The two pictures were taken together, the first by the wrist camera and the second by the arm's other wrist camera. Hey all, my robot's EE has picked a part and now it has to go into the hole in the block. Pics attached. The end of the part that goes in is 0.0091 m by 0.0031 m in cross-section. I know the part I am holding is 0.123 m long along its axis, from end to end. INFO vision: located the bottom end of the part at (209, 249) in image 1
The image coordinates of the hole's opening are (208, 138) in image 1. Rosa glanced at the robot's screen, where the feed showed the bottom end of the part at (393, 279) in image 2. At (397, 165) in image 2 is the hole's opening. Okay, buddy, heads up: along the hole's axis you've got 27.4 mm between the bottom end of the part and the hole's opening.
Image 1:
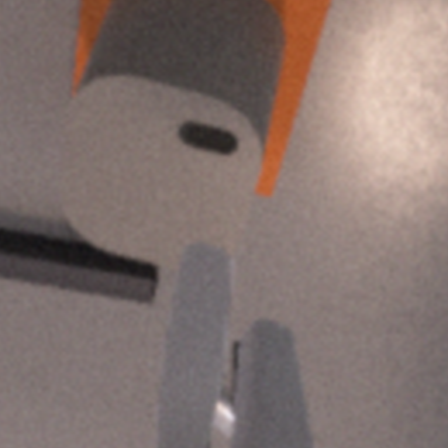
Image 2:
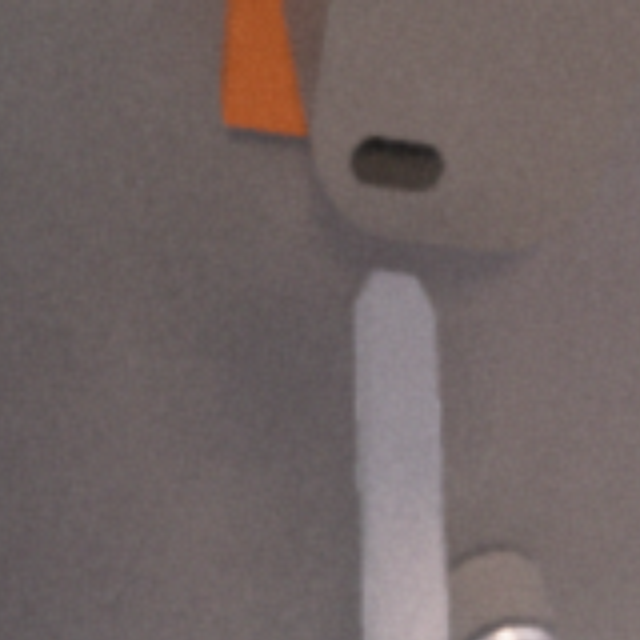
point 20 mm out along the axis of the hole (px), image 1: (189, 209)
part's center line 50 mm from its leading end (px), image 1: (189, 391)
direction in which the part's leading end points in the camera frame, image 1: [0.04, -0.57, 0.82]
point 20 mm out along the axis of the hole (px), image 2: (423, 256)
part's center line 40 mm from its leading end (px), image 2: (405, 625)
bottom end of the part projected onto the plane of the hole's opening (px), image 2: (360, 150)
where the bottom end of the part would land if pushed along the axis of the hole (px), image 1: (232, 149)

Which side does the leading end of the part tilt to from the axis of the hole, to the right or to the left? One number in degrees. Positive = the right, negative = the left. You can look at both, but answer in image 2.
11

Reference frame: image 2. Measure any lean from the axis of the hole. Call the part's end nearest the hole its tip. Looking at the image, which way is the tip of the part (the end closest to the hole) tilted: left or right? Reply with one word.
right

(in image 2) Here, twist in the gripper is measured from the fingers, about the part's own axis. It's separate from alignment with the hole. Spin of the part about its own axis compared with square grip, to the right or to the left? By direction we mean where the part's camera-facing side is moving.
left

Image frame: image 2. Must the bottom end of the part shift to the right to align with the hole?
yes

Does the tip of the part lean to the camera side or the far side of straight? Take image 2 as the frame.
It leans to the camera side, by 19°.

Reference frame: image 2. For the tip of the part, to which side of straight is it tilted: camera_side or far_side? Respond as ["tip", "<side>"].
["tip", "camera_side"]

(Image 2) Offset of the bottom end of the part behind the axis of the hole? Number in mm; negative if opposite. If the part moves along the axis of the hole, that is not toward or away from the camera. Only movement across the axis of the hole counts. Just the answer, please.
-3

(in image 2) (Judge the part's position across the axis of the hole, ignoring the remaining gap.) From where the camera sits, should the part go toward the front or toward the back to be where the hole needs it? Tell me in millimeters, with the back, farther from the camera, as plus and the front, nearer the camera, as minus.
+3 mm
